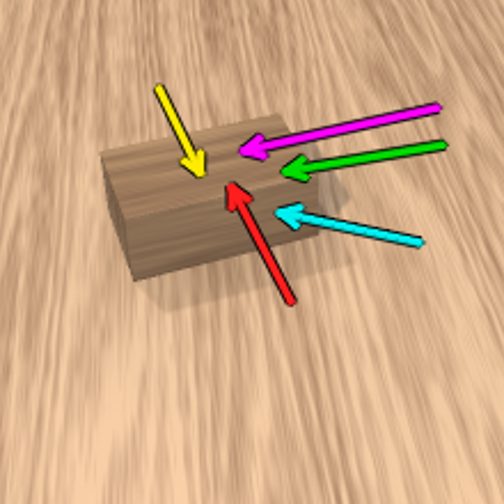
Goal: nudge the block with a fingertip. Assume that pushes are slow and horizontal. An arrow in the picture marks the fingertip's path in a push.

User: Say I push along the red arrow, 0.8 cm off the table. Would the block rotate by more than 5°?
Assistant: Yes.
